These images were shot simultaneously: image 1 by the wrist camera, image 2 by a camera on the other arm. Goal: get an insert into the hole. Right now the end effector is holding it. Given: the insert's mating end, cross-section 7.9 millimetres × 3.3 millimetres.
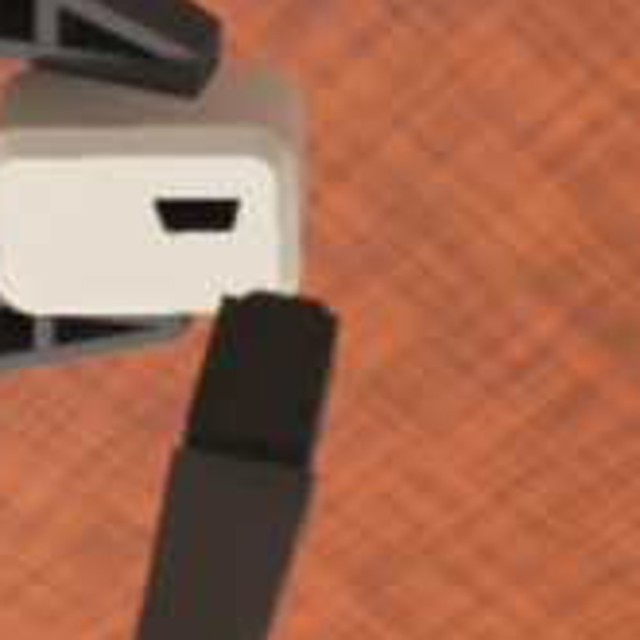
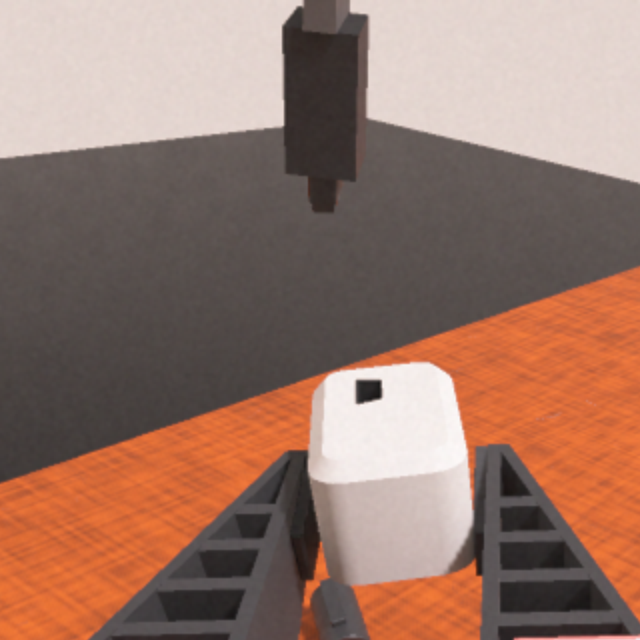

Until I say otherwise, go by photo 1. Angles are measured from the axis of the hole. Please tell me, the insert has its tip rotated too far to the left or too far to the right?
Too far to the right.

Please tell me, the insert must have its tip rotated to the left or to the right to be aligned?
To the left.

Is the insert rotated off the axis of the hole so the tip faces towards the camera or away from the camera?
towards

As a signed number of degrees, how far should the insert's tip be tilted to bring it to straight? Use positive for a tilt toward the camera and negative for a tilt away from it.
-10°

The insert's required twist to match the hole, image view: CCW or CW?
CCW

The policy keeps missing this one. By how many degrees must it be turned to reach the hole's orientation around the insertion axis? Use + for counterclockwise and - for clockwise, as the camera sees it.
8°

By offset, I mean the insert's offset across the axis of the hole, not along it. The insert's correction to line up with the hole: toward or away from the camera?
Away

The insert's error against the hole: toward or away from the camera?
Toward
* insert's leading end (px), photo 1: (287,305)
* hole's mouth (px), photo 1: (197,215)
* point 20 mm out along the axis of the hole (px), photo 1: (179,323)
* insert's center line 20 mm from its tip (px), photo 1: (245,466)
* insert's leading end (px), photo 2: (326,204)
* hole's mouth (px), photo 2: (368,390)
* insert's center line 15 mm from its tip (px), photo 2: (326,78)
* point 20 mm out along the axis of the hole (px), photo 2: (345,234)
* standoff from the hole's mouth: 21.3 mm
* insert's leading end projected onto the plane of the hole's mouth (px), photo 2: (351,364)
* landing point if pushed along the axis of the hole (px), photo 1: (297,191)

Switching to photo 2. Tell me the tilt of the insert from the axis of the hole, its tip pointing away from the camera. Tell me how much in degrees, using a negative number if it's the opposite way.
8
